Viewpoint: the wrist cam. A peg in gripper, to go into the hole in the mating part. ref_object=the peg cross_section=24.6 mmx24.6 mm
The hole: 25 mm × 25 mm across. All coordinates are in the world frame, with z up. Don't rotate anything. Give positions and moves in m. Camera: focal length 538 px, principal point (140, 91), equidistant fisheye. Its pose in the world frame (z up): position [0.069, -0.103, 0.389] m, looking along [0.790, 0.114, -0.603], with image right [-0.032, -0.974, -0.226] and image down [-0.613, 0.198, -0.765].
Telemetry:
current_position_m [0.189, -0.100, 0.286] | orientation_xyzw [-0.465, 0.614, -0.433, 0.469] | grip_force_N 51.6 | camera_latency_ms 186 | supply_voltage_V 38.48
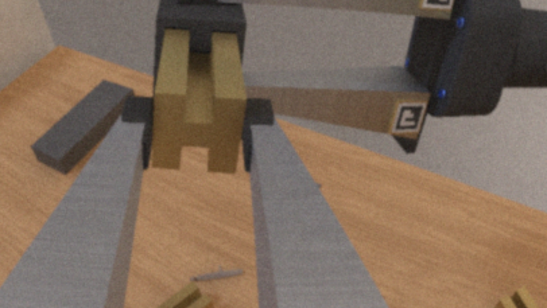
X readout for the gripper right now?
0.189 m

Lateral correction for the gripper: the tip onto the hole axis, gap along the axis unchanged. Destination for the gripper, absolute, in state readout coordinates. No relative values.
[0.189, -0.100, 0.286]
